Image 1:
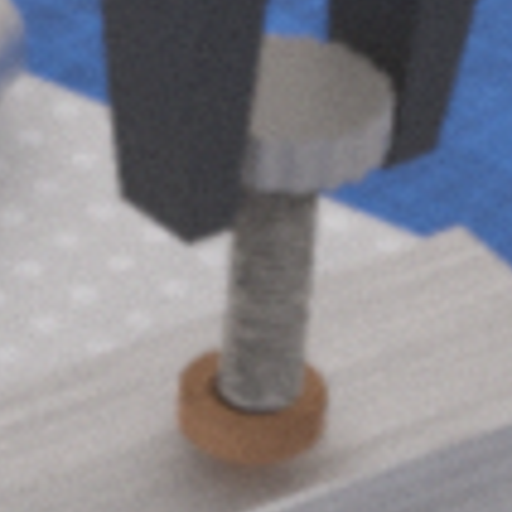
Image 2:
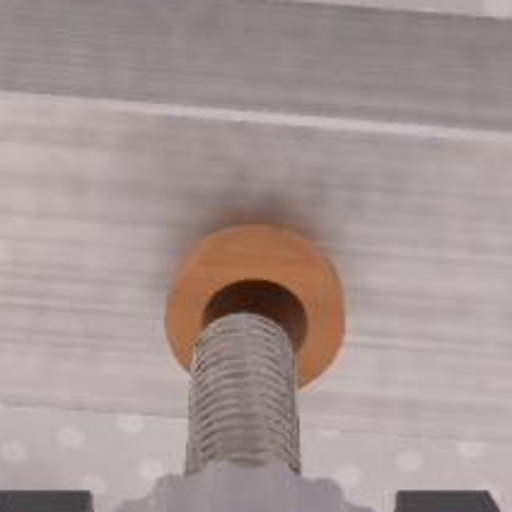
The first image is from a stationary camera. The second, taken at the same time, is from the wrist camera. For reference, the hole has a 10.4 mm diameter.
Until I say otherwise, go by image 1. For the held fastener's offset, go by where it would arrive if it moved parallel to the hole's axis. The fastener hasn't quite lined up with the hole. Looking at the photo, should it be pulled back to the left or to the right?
It should be pulled back to the left.

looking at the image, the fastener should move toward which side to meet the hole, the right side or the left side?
the left side

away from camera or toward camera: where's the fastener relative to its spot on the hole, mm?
toward camera, 2.3 mm

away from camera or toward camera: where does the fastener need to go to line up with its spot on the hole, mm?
away from camera, 2.3 mm

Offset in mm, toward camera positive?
2.3 mm

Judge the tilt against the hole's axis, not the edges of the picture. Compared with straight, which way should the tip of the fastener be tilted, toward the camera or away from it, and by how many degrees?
Away from the camera, 3°

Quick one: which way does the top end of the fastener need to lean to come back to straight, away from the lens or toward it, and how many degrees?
Toward the lens, 3°
